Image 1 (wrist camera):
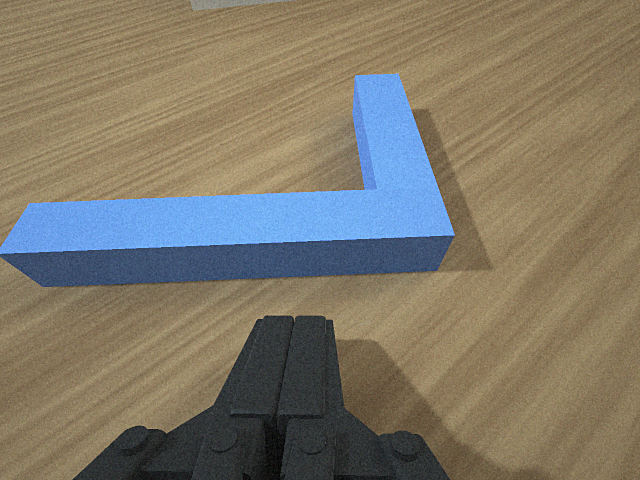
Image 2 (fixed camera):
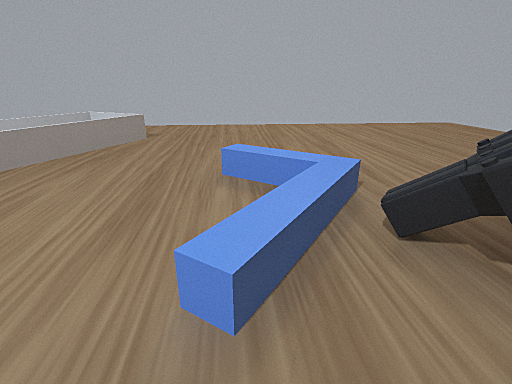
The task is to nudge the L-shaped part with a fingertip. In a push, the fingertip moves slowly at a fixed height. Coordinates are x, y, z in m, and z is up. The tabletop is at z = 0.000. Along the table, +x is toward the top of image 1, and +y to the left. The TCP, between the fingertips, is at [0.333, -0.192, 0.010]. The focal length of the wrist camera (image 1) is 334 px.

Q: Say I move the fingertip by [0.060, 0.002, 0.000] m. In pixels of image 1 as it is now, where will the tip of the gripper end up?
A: [296, 198]

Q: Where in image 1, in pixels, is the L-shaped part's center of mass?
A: [298, 198]

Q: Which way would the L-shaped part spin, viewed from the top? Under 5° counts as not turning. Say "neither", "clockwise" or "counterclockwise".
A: neither

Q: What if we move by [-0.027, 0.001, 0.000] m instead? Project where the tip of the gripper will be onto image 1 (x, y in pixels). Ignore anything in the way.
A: [285, 453]

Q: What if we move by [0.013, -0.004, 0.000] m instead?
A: [308, 306]
